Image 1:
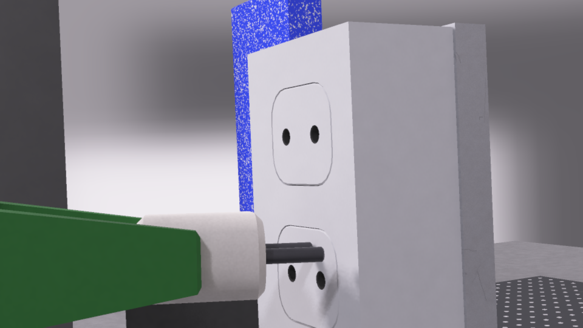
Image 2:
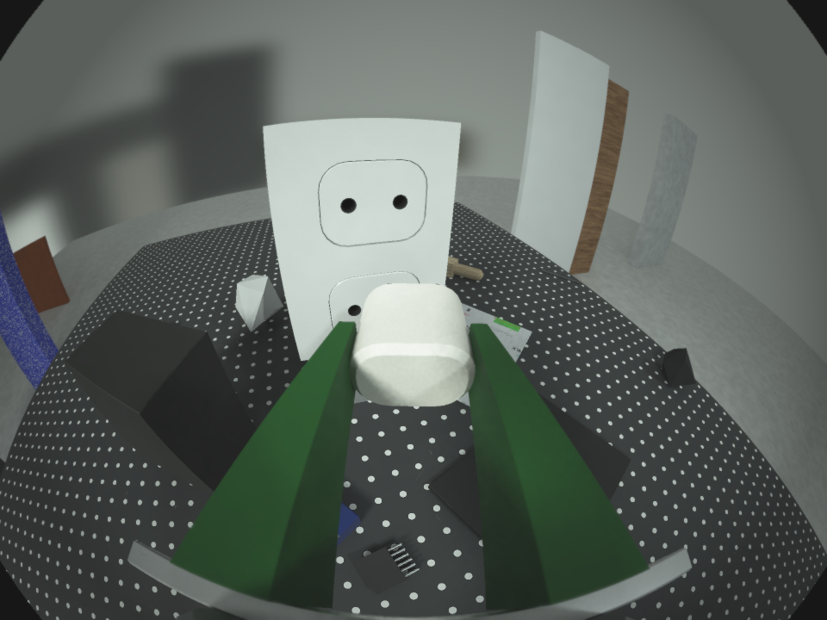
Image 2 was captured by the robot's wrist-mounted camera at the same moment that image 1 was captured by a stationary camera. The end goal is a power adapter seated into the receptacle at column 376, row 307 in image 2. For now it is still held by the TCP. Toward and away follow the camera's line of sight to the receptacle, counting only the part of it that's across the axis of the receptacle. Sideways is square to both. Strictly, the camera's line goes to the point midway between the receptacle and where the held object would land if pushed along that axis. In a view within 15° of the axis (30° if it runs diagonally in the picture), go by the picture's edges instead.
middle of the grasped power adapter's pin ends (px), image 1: (317, 251)
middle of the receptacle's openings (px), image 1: (305, 276)
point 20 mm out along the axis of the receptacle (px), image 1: (248, 283)
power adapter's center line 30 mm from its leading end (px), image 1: (216, 255)
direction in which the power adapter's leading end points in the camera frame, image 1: [0.99, -0.02, 0.15]
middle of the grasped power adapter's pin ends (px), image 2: (413, 287)
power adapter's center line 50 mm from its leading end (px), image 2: (412, 376)
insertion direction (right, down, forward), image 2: [-0.33, -0.56, 0.76]
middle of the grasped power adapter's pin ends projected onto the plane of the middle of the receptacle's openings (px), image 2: (410, 283)
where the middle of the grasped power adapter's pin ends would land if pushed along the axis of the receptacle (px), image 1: (328, 250)

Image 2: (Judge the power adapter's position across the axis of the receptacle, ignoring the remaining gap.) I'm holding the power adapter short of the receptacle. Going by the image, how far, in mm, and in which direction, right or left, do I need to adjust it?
18 mm, left

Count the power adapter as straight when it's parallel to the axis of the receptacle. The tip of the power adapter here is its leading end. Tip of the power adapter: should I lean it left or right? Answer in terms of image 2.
Left.

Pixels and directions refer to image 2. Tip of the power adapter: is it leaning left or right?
Right.

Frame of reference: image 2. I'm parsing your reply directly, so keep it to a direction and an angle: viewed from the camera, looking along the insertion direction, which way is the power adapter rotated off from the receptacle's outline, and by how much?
counterclockwise 2°

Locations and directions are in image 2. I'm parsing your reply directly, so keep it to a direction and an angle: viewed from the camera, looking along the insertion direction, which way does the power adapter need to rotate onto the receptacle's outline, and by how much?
clockwise 2°

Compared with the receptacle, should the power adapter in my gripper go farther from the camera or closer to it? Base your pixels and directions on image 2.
It should go farther from the camera.

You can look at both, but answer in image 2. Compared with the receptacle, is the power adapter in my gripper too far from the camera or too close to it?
It's too close to the camera.

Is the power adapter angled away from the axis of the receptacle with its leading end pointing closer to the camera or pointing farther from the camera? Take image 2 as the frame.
farther

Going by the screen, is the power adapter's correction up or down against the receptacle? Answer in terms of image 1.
The correction is down on the screen.

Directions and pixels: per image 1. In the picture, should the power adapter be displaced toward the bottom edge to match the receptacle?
Yes

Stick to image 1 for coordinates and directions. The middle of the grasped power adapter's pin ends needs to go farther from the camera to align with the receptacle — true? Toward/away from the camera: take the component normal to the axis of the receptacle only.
yes

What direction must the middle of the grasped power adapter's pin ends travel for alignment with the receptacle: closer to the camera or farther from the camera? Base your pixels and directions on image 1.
farther
